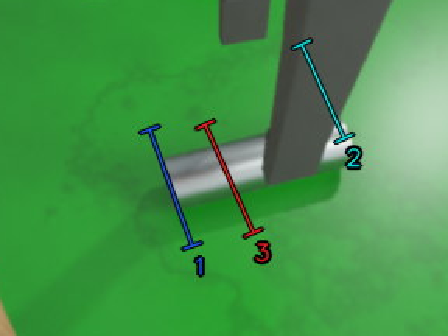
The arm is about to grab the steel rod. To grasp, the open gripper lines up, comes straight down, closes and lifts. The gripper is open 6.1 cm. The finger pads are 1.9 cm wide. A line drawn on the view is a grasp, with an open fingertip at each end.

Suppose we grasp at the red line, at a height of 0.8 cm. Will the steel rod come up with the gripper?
Yes
